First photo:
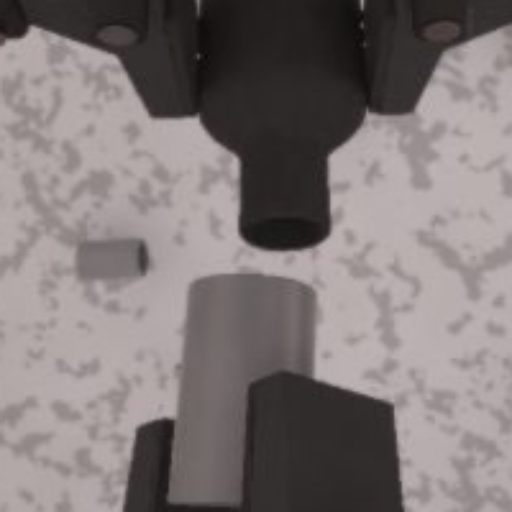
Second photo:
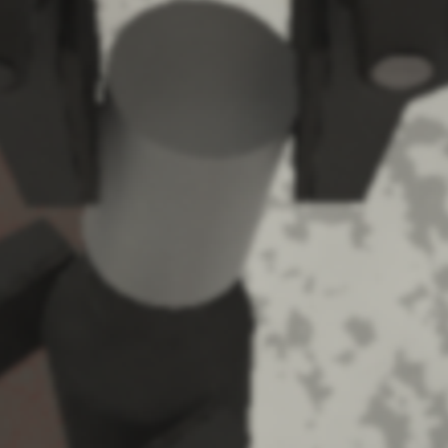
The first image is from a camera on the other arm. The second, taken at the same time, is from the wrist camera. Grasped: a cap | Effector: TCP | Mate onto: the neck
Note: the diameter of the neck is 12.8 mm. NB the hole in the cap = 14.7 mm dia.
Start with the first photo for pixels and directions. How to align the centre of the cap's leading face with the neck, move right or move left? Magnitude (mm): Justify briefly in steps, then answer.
Leading end at [253, 289], neck at [285, 233]
Gap along the axis ≈ 8.0 mm
Pushed straight on, it lands at [253, 234]
Its miss has a component of 32.2 px left
Scale that way ≈ 7.31 px/mm
Offset = 32.2 / 7.31 = 4.4 mm
So: right, 4.4 mm
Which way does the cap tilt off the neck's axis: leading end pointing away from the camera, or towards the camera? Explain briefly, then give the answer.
Leading end at [253, 289]
20 mm back along its center line: [242, 446]
If it were straight, that would be at [253, 442]
The difference has a component of 4.9 px away from the camera
At about 1.87 px/mm, that's 4.9 / 1.87 = 2.6 mm
Its back end leans asin(2.6 / 20) = 7° that way, so its leading end points towards the camera
So: towards
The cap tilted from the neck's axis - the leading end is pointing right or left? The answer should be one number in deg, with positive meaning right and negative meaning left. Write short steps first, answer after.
Leading end at [253, 289]
20 mm back along its center line: [242, 446]
If it were straight, that would be at [253, 442]
The difference has a component of 11.5 px left
At about 8.09 px/mm, that's 11.5 / 8.09 = 1.4 mm
Its back end leans asin(1.4 / 20) = 4° that way, so its leading end points right
So: 4
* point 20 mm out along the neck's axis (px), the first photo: [288, 377]
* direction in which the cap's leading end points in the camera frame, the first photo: [0.04, -0.93, 0.38]
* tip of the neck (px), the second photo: [142, 242]
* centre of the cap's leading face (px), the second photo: [168, 233]
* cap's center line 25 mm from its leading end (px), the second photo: [202, 89]
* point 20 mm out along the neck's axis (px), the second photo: [134, 142]
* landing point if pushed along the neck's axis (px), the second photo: [170, 269]
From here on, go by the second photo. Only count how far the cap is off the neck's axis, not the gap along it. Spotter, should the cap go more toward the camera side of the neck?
No
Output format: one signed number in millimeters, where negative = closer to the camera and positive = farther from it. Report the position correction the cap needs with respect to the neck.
3.5
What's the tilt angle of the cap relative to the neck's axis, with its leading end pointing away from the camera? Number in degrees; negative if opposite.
-1
